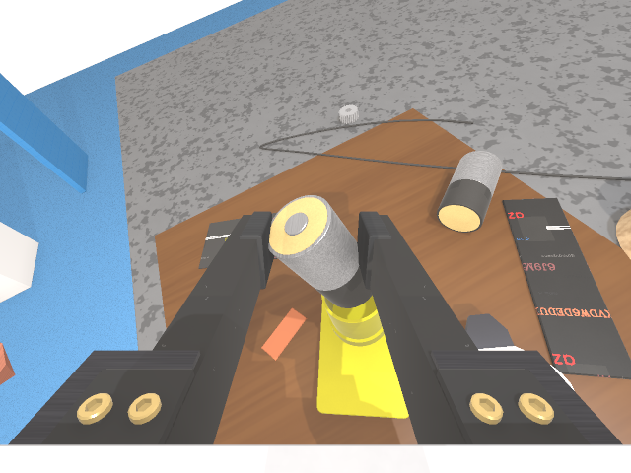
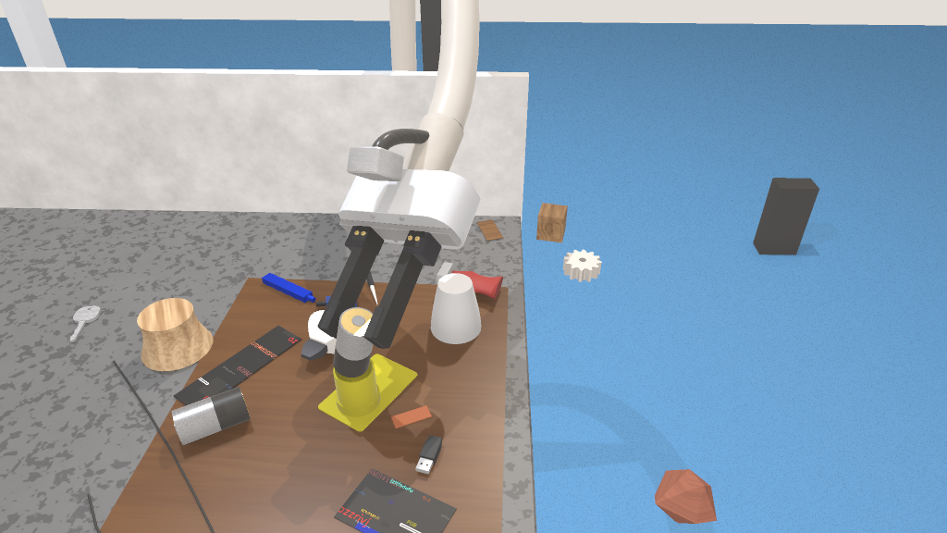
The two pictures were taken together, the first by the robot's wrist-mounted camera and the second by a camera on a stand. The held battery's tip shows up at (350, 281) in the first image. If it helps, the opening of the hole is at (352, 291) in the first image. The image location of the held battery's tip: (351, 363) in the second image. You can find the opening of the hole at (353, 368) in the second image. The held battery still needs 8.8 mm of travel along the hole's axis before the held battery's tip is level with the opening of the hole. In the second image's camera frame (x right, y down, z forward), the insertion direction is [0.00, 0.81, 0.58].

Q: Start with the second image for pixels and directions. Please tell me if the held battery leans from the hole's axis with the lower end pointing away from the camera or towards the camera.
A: Away
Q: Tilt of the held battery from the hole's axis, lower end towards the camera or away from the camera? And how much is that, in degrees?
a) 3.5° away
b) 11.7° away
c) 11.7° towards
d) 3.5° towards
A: b
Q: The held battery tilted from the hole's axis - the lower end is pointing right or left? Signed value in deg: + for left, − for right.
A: 11.1
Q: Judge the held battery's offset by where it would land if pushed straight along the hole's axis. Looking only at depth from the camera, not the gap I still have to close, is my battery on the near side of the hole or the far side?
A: It's on the near side.
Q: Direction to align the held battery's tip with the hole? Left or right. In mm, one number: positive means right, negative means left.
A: 2
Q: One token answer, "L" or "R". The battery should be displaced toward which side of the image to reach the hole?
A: R
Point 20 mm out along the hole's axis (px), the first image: (348, 276)
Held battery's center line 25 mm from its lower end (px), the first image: (332, 262)
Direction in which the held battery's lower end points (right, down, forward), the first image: [0.47, 0.52, 0.71]
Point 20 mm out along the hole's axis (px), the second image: (351, 352)
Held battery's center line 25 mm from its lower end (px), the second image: (353, 346)
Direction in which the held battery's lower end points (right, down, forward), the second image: [-0.24, 0.70, 0.67]
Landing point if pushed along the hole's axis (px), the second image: (352, 370)
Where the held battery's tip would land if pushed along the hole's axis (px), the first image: (352, 287)
